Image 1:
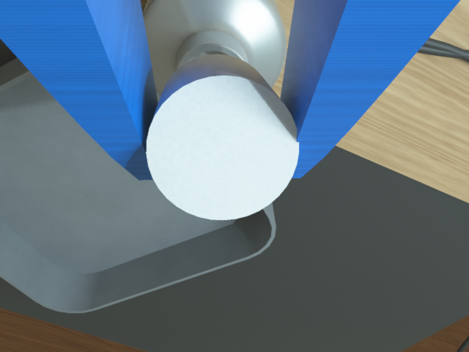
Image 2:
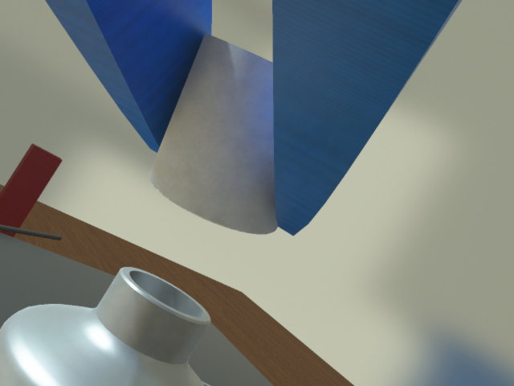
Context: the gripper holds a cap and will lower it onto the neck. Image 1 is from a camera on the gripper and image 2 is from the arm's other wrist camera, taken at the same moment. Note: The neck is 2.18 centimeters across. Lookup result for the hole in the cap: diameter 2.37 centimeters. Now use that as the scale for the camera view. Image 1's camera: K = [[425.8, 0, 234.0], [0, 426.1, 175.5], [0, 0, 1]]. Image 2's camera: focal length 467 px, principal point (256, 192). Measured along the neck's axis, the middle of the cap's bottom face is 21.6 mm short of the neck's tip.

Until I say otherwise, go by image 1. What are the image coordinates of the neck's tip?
(212, 79)
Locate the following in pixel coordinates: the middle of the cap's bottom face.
(216, 112)
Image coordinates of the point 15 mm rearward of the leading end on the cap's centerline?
(219, 130)
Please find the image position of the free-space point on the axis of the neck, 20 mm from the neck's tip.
(212, 116)
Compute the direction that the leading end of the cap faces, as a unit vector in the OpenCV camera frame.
[-0.08, -0.39, 0.92]
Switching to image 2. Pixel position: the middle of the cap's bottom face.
(214, 200)
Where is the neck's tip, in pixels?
(167, 293)
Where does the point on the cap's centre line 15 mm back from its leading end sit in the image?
(243, 134)
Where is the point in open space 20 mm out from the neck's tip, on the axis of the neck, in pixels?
(217, 211)
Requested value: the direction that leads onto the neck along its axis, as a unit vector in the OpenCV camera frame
[-0.52, 0.85, -0.06]
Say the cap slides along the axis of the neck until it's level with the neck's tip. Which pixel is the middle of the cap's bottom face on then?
(159, 290)
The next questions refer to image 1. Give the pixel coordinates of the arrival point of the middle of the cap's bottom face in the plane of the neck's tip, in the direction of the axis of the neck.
(216, 72)
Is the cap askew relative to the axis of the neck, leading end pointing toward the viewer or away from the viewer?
Away
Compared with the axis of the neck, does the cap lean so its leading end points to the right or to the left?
Left
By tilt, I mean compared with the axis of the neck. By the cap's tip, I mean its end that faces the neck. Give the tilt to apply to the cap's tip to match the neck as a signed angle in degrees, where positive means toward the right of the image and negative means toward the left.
+2.0°
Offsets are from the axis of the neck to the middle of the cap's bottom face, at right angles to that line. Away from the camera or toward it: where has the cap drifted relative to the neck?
Toward it
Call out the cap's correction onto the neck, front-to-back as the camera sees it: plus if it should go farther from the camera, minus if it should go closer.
+2.2 mm
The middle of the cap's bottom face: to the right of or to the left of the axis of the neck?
Right
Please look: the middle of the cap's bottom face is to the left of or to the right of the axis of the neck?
Right
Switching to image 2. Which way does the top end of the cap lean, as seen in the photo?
Left
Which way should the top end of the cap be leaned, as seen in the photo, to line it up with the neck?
Right
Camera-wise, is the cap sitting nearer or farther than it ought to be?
nearer
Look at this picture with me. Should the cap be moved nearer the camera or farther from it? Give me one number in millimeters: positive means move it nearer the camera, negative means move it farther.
-1.8 mm
